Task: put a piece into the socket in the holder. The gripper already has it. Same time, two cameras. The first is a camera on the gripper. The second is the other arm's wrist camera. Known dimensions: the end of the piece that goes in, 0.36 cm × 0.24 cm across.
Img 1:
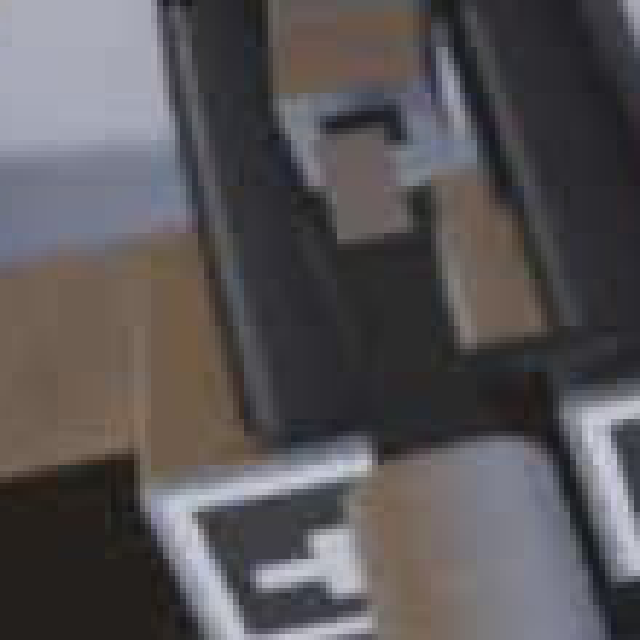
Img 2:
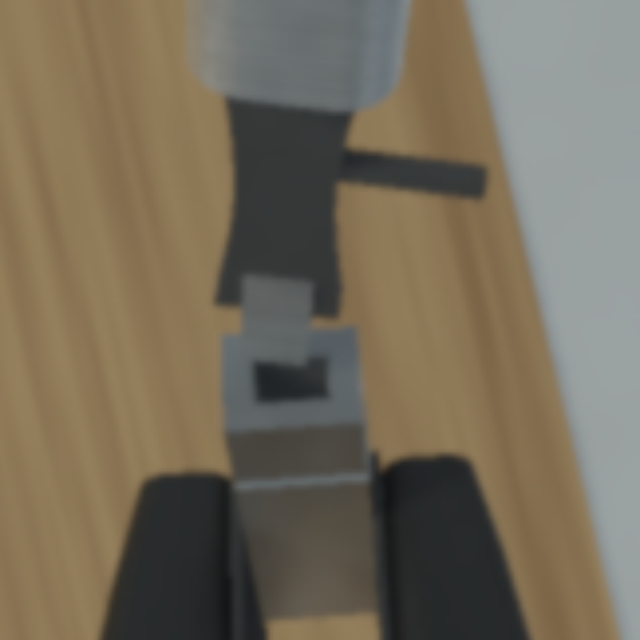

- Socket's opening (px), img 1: (365, 132)
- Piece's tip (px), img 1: (350, 148)
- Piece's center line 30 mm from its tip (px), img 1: (479, 597)
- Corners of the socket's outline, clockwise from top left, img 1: (317, 120), (397, 103), (411, 143), (333, 160)
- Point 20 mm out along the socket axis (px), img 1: (395, 428)
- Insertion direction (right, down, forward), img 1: [-0.19, -0.81, 0.56]
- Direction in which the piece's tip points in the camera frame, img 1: [-0.31, -0.78, 0.55]
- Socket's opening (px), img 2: (290, 378)
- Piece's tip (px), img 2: (275, 345)
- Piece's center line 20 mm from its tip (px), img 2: (290, 105)
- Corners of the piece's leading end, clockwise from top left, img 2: (244, 323), (310, 331), (306, 367), (239, 359)
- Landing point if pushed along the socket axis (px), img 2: (278, 364)
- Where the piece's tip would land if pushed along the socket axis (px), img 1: (347, 121)
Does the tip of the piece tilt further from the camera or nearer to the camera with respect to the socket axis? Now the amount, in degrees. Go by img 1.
Further, 1 degree
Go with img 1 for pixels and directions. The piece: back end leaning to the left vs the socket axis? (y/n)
No
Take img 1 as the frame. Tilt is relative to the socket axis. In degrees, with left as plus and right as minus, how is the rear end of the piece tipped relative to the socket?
-7°
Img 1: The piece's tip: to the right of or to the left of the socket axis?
Left
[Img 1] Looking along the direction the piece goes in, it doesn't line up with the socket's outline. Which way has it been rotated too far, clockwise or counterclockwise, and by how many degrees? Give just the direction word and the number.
clockwise 8
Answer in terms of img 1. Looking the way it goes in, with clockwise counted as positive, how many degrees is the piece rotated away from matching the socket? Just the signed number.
+8
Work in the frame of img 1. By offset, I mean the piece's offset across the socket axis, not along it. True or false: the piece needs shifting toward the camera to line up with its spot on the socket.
False
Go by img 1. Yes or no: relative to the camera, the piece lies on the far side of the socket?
No
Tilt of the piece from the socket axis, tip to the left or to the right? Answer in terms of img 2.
Left
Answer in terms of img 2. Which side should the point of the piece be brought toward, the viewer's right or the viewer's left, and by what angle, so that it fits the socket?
The viewer's right, 7°
